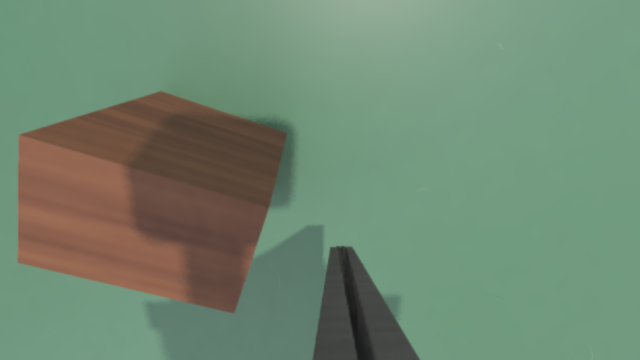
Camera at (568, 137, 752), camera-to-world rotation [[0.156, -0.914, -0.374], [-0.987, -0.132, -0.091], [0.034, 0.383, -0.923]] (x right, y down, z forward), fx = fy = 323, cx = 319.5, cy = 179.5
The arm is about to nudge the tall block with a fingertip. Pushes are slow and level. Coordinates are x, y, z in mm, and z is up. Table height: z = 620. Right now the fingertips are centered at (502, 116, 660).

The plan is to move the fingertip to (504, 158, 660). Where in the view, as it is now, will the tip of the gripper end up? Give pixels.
(218, 242)

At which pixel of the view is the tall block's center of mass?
(190, 179)

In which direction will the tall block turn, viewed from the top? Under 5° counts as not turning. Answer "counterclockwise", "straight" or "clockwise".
clockwise
